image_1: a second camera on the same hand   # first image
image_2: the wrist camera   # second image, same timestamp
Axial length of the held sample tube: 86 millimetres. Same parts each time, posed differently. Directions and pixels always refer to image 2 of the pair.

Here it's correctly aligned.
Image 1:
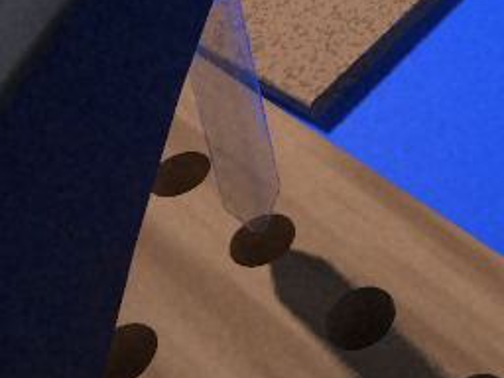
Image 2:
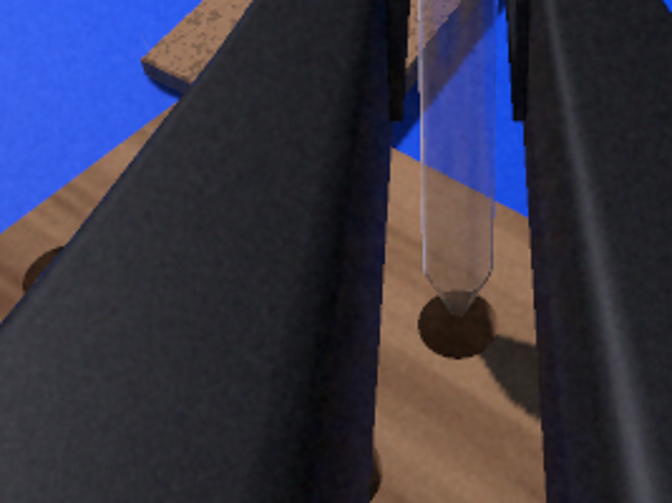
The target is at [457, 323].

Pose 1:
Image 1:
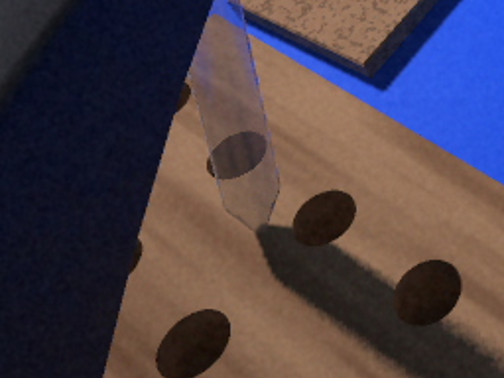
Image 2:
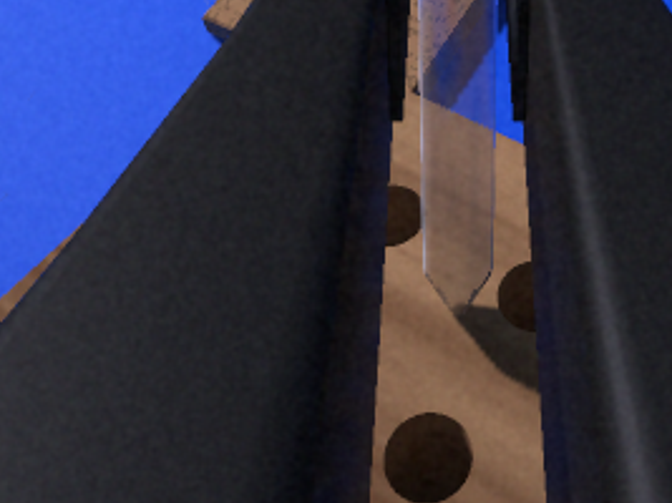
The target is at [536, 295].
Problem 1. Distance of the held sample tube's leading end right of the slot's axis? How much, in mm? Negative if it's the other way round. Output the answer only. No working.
-9.7
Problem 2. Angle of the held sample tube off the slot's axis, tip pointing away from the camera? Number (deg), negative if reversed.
-5
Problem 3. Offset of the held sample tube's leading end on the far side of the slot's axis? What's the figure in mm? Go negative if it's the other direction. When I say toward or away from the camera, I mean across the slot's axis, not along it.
-0.8
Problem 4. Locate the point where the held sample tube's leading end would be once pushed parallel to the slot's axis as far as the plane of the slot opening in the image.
[458, 310]

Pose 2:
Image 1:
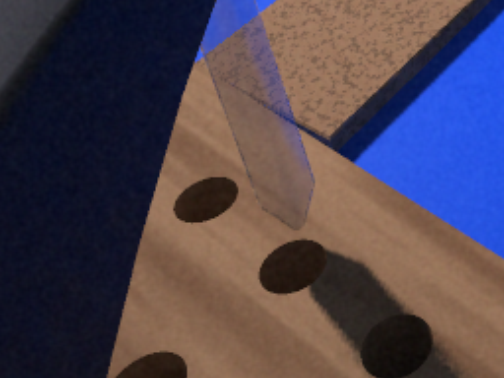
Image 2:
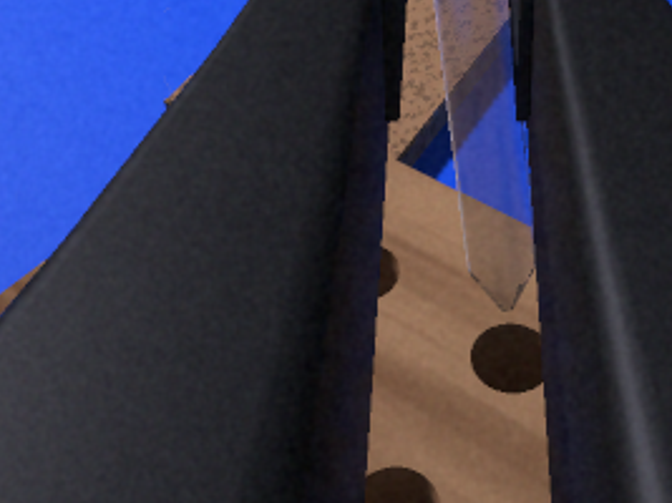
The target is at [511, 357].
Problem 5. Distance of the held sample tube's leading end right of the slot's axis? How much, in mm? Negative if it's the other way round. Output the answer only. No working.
-0.7
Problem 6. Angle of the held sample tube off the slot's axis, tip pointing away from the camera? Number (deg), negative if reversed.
4
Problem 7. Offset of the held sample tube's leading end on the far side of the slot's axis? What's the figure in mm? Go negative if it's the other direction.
4.9
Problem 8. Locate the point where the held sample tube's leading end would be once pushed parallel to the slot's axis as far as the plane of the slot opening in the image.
[506, 323]

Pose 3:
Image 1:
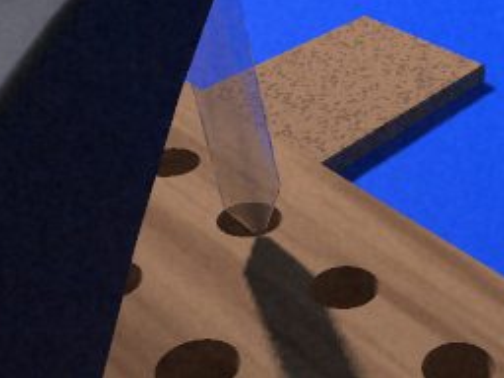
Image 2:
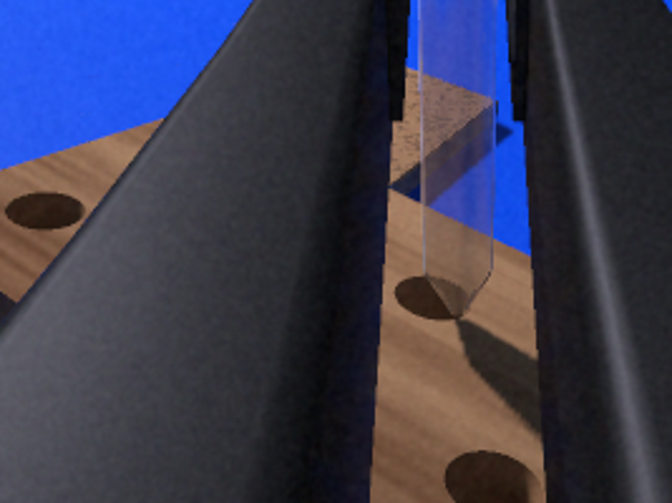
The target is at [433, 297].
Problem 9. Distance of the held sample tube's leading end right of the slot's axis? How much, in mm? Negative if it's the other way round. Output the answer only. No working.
3.2
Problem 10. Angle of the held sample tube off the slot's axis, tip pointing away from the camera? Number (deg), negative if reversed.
21
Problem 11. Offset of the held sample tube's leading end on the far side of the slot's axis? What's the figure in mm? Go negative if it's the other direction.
-3.3
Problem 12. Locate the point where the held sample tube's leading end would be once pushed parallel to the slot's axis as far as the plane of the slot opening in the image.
[456, 317]

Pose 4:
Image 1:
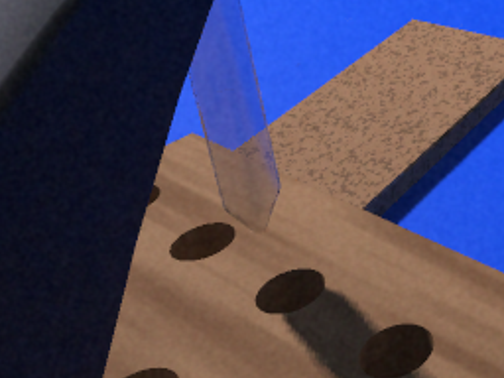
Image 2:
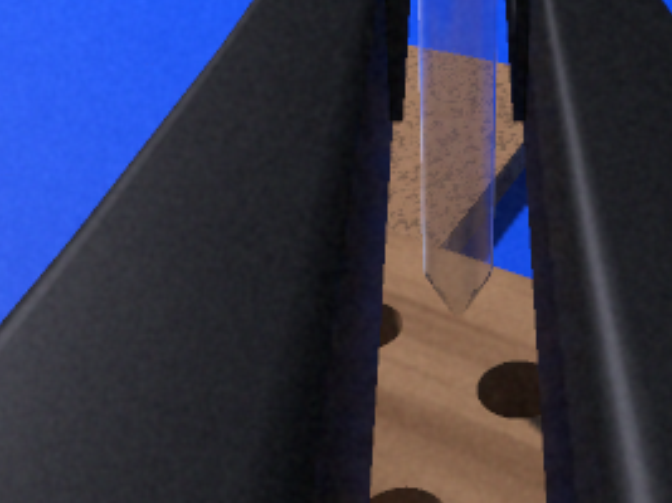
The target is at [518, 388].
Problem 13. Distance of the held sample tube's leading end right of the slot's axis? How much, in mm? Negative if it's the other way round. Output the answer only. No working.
-6.7
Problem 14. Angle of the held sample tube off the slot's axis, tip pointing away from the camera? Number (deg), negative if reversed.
16
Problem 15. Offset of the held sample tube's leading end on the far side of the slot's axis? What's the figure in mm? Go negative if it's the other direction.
7.1
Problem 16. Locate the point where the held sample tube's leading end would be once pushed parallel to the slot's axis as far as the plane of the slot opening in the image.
[460, 351]

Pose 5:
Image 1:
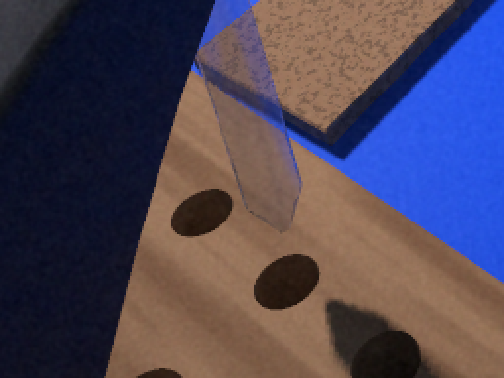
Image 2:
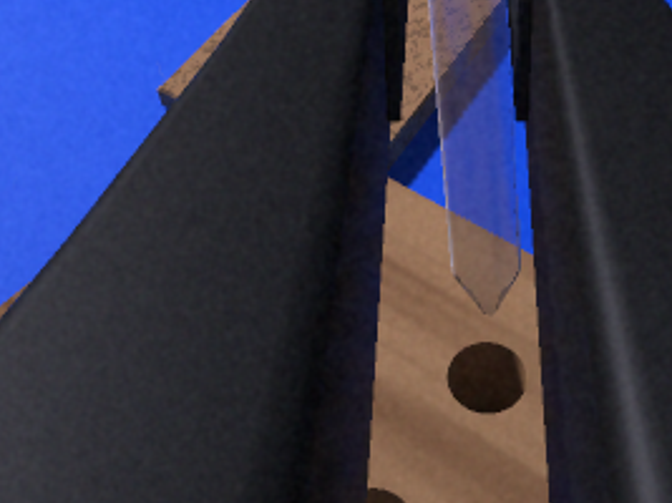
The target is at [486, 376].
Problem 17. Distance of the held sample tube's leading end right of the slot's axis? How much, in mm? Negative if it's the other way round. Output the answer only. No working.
0.1
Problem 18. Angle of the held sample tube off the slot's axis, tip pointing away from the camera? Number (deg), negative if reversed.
0
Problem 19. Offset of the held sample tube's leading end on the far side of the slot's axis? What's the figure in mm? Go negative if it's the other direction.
2.3
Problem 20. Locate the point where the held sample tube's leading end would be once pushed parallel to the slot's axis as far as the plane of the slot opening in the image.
[488, 360]
